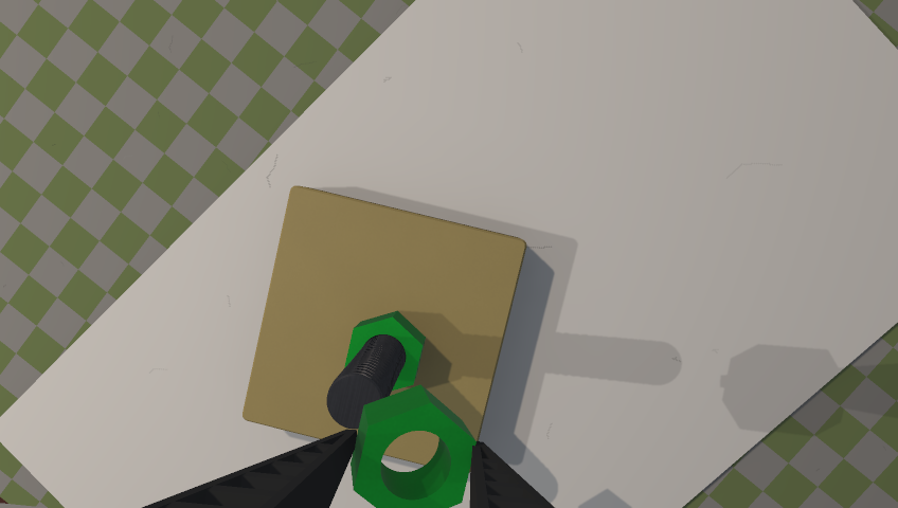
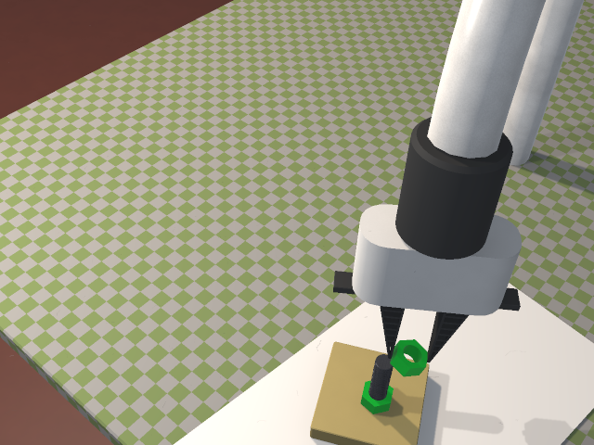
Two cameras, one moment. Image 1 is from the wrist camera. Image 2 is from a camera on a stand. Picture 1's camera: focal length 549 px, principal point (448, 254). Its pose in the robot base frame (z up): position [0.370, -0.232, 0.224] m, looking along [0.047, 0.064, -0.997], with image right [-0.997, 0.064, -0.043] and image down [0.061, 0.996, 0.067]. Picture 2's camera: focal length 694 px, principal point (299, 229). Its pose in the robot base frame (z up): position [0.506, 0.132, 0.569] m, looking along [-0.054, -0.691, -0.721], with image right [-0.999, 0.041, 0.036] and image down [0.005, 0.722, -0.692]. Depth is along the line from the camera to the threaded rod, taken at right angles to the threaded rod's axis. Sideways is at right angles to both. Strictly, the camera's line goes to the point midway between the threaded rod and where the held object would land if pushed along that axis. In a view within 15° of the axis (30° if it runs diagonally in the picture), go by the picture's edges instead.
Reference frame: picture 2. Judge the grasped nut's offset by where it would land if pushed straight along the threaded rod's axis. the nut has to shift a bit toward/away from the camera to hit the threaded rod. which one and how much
away, 2 mm

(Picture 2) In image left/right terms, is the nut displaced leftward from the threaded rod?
No

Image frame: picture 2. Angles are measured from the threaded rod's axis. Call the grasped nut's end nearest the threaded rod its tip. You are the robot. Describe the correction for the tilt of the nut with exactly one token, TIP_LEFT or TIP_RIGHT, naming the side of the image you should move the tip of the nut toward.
TIP_RIGHT

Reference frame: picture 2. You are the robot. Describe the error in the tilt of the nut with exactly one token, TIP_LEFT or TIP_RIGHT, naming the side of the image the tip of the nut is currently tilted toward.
TIP_LEFT
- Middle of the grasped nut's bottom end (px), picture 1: (407, 440)
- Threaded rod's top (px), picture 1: (354, 402)
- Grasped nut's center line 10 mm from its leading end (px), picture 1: (413, 458)
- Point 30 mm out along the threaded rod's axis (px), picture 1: (324, 449)
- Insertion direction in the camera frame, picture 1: [0.04, -0.07, 1.00]
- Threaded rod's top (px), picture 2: (384, 361)
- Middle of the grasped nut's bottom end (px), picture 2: (405, 362)
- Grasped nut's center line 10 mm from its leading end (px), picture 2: (410, 356)
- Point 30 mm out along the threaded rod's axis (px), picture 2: (389, 340)
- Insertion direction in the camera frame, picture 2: [-0.04, 0.69, 0.72]
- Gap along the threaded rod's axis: 10 mm
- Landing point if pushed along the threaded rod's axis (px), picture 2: (403, 368)
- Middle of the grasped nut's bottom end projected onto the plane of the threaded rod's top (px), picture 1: (411, 425)
